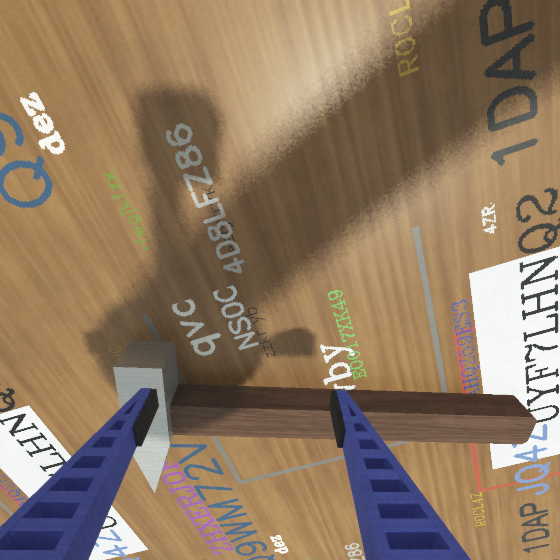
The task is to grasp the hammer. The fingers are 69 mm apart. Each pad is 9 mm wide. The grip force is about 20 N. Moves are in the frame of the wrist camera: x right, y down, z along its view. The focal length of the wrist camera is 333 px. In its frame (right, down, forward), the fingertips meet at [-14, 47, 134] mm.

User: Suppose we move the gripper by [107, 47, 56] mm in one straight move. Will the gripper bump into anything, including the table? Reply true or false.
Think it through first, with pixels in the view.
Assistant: Path of the gripper's tip: [244, 397] to [442, 444]
Height above the table: 56 mm to 24 mm
Nothing is in the way.
Answer: false

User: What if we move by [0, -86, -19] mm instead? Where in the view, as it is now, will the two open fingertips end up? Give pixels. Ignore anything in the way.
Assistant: [138, 166] and [337, 171]

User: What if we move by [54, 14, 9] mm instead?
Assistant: [292, 422] and [451, 423]
